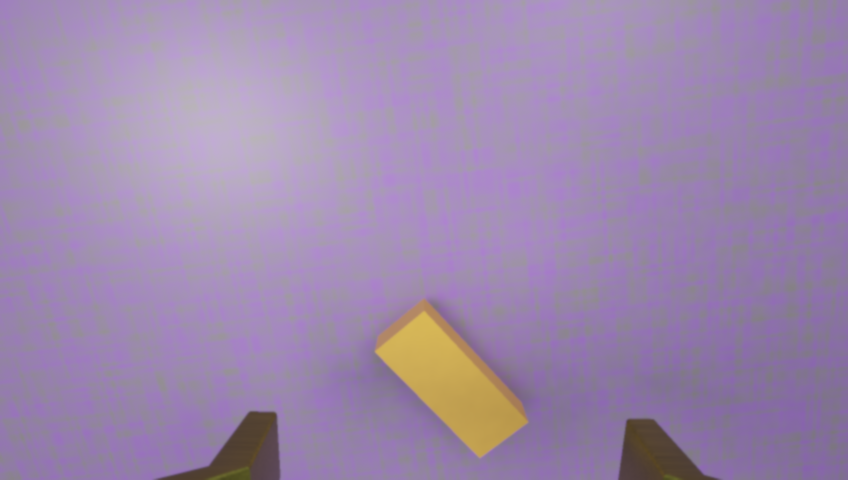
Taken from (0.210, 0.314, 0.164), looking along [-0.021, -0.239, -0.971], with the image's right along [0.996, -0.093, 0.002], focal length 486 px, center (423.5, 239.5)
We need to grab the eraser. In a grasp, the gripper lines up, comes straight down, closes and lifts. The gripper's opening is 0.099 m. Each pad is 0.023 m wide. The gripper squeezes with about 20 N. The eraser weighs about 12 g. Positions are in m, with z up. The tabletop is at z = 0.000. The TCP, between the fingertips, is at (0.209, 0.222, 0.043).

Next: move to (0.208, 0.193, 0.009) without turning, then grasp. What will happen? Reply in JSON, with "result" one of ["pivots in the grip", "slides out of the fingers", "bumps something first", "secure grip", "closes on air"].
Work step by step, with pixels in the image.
Open fingertips: (313, 455) and (580, 459)
Their height above the table: 0.009 m
Way in: clear.
The fingers overlap it by 0.003 m from their tips.
They meet a corner or a slope.
That's too steep for friction to hold.
Answer: {"result": "slides out of the fingers"}
